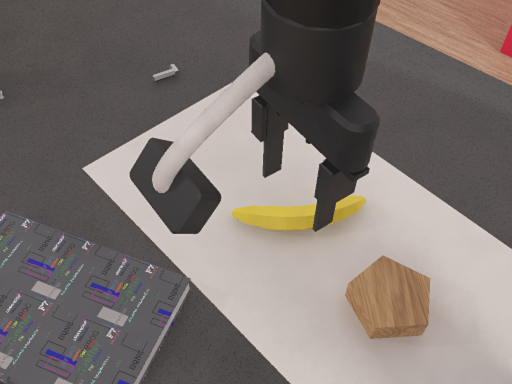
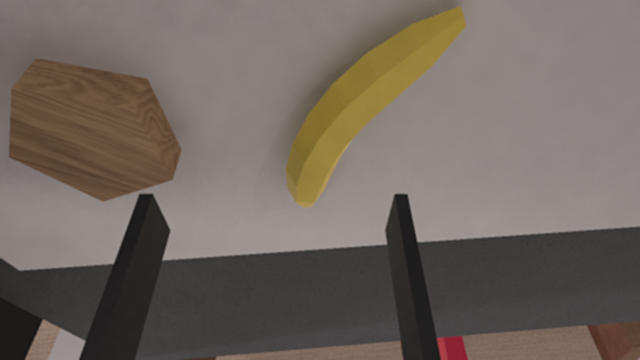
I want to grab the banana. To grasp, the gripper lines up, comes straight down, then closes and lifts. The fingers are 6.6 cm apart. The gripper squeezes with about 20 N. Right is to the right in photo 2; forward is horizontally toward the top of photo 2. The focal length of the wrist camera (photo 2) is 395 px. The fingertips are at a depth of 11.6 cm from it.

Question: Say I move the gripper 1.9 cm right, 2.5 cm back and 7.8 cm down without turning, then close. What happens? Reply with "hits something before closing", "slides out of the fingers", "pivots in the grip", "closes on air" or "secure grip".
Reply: secure grip
